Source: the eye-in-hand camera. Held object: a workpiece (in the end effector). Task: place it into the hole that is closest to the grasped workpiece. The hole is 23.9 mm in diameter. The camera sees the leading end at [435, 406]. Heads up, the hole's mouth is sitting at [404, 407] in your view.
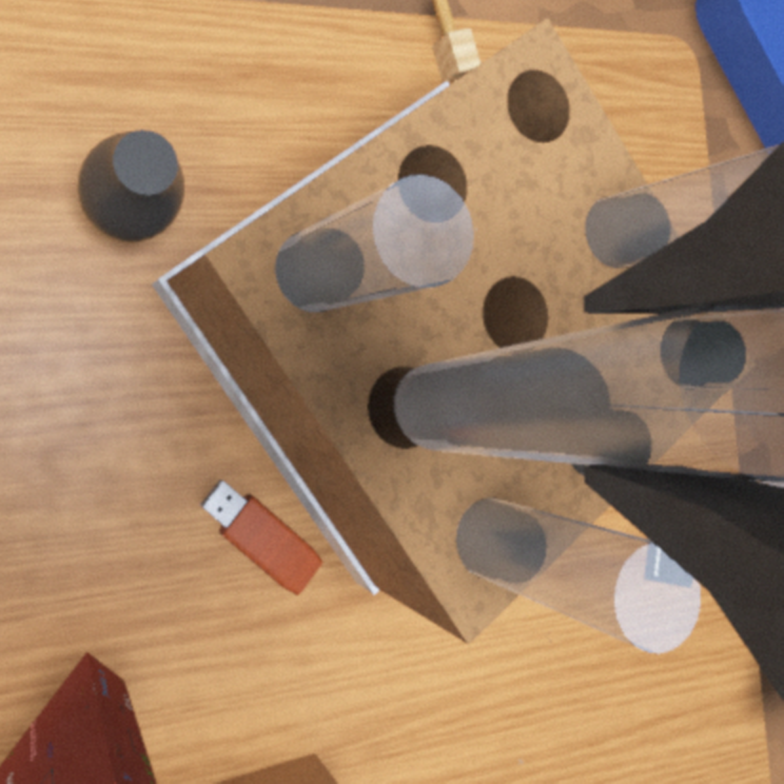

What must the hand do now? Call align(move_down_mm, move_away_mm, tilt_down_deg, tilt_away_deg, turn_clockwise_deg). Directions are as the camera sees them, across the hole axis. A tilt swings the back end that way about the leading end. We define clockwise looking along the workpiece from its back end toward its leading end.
align(0.8, -0.6, 4, 11, 0)
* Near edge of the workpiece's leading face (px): [397, 404]
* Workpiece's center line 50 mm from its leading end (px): [552, 399]
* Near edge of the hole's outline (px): [367, 404]
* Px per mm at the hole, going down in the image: 3.5
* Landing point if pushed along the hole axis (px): [406, 404]
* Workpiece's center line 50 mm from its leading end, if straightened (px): [598, 420]
